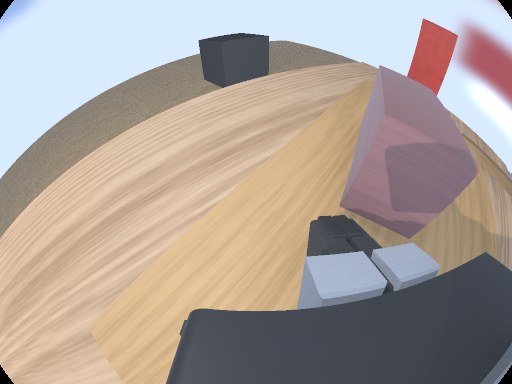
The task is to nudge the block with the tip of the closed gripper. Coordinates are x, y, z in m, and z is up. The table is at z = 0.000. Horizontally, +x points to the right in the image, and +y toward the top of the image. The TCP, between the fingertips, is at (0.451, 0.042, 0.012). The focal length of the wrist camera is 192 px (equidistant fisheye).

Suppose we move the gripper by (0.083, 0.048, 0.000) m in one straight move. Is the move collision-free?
No.

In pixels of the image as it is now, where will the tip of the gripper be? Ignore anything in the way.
(404, 174)
